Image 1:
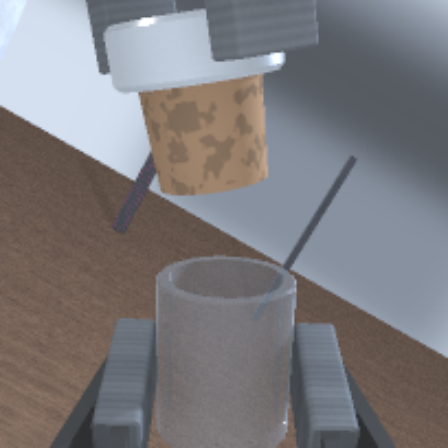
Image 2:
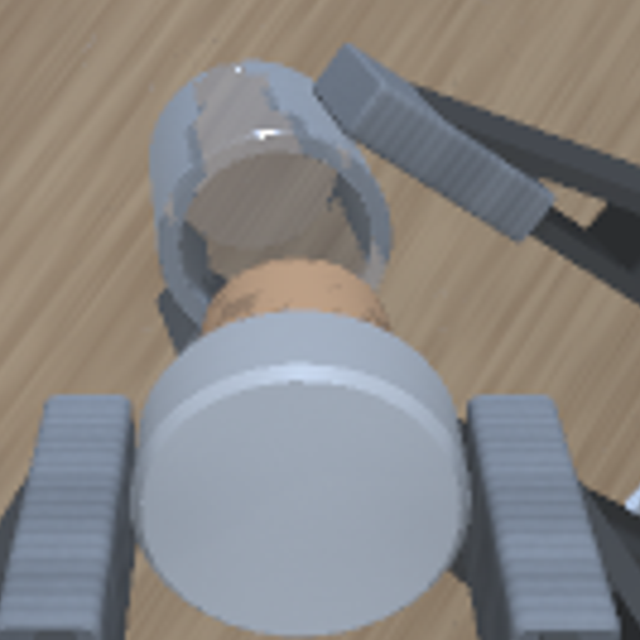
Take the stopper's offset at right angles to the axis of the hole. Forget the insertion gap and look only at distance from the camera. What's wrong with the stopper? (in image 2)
Too far from the camera.

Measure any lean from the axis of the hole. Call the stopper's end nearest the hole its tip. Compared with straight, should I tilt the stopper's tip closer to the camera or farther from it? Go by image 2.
Farther from the camera.

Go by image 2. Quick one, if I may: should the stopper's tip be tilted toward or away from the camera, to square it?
Away

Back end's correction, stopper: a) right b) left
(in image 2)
a

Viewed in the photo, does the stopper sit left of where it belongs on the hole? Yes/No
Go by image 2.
Yes
